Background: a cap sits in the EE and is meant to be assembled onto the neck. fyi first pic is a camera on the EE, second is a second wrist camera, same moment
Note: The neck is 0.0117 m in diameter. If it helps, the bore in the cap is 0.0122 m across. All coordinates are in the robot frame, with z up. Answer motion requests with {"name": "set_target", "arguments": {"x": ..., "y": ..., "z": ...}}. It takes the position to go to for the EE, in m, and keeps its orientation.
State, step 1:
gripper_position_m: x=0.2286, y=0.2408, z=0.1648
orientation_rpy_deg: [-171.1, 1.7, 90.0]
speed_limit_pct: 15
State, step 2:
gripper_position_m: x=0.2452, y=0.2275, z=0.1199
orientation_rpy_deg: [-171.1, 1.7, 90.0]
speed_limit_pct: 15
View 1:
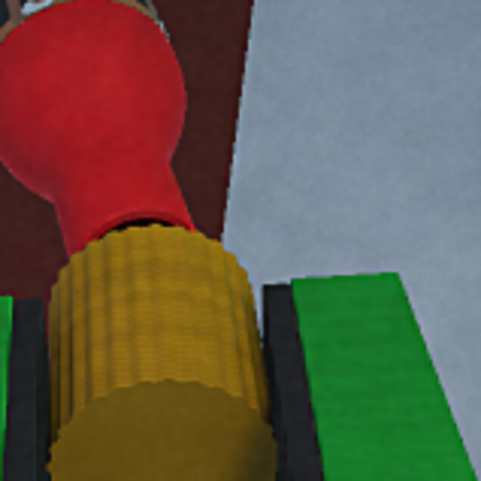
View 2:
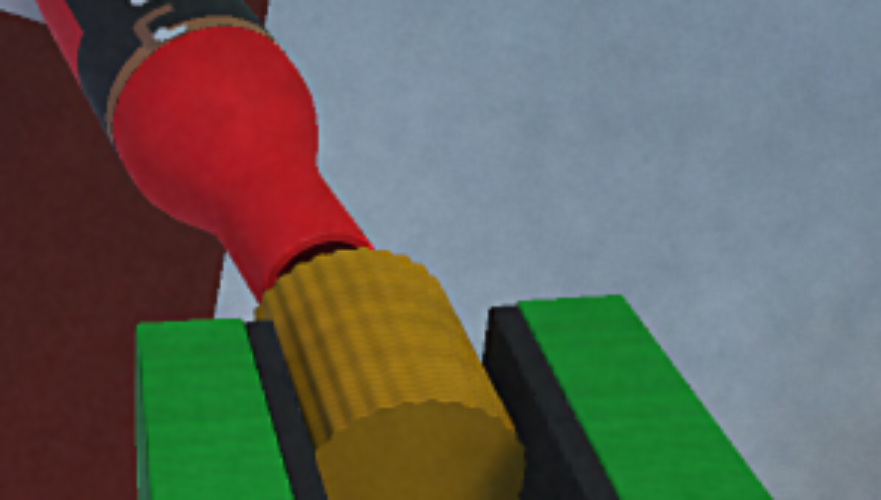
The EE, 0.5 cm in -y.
{"name": "set_target", "arguments": {"x": 0.2452, "y": 0.2225, "z": 0.1199}}
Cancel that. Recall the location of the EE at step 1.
x=0.2286, y=0.2408, z=0.1648
